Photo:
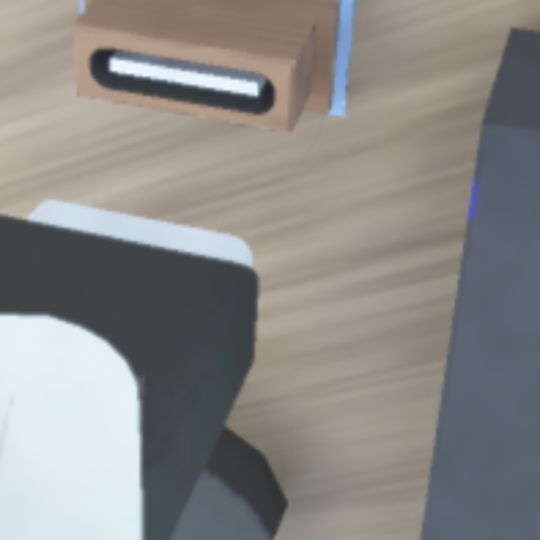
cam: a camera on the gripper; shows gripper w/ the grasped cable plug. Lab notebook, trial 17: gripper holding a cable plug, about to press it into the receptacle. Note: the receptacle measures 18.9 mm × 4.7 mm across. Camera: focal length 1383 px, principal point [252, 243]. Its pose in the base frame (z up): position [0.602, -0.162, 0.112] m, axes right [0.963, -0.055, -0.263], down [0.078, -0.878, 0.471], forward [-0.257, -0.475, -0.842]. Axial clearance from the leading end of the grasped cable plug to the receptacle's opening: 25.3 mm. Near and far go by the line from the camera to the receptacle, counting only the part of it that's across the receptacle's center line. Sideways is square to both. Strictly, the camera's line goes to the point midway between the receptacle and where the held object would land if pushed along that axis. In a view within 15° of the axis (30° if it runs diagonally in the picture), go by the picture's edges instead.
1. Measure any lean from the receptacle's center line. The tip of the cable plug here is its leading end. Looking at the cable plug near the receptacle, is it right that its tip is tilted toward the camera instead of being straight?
No
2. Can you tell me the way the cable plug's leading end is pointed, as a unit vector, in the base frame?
[0.02, 0.05, -1.00]
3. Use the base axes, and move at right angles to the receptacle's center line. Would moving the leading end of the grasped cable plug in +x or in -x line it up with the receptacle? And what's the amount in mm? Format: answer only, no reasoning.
-x, 4.9 mm
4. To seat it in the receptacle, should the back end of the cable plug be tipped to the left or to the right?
right
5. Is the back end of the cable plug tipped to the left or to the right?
left
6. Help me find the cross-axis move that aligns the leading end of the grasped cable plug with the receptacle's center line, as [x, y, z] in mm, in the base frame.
[-4.9, 0.6, 0.0]
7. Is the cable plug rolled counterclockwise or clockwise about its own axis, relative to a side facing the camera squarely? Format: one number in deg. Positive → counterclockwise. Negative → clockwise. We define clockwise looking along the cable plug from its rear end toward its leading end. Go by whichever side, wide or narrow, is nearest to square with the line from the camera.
27
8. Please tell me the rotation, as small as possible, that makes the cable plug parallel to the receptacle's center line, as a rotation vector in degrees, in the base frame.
[4, 0, 0]
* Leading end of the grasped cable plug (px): [142, 239]
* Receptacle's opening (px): [181, 80]
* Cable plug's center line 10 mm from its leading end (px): [98, 306]
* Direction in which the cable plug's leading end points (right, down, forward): [0.28, -0.51, 0.81]
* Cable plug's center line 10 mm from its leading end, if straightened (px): [99, 314]
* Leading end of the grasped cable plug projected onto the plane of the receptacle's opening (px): [229, 88]
